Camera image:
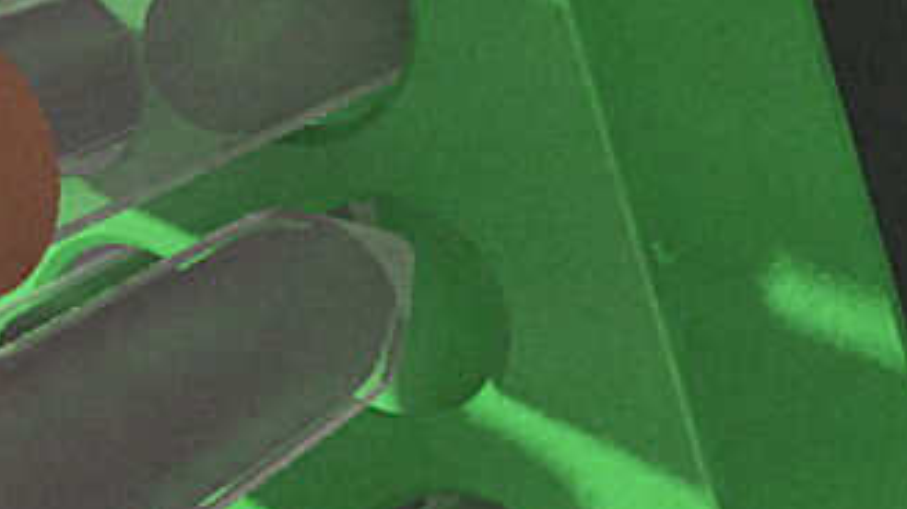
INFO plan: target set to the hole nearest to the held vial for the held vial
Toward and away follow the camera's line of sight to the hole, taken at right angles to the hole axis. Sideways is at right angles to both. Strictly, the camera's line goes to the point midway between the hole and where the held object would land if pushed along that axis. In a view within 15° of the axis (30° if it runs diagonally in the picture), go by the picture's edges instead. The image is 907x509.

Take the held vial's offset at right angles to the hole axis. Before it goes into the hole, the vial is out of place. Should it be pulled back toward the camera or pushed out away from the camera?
Pushed out
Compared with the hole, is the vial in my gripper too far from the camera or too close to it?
It's too close to the camera.
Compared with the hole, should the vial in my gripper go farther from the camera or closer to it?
It should go farther from the camera.
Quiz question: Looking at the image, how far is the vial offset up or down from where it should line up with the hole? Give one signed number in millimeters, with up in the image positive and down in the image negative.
+4 mm
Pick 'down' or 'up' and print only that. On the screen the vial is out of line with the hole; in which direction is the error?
up
